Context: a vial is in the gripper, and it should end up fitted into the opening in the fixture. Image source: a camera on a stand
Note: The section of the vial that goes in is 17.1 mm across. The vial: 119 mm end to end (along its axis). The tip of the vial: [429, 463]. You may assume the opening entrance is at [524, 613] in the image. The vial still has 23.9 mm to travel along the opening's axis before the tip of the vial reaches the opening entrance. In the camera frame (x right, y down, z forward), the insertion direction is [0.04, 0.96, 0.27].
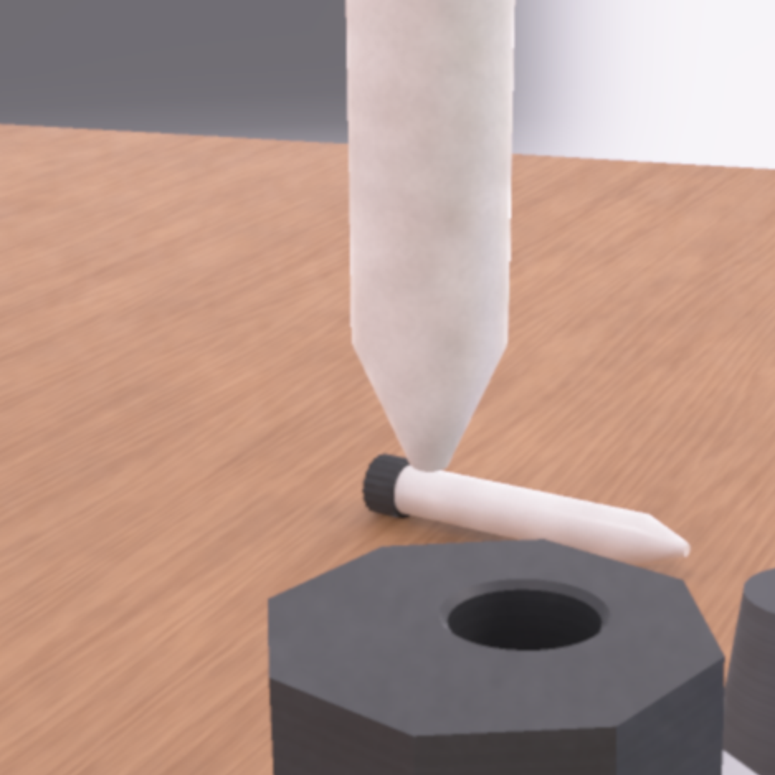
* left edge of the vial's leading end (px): [410, 463]
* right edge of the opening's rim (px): [601, 613]
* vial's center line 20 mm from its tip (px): [429, 300]
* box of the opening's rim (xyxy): [447, 582, 601, 647]
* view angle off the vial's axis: 62.7°
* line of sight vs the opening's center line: 65.3°
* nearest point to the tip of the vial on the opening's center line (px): [522, 428]
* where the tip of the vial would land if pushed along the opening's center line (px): [433, 656]
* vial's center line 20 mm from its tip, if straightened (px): [425, 292]
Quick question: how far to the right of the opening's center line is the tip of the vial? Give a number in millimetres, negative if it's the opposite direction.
-11
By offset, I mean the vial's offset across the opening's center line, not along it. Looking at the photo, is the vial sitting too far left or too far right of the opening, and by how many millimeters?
Too far left, 11 mm
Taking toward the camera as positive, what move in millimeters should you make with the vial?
-12 mm
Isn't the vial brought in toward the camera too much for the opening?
Yes
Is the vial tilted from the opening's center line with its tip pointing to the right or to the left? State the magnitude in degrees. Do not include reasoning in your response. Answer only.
1.4° left
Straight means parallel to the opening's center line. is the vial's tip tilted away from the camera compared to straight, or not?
yes
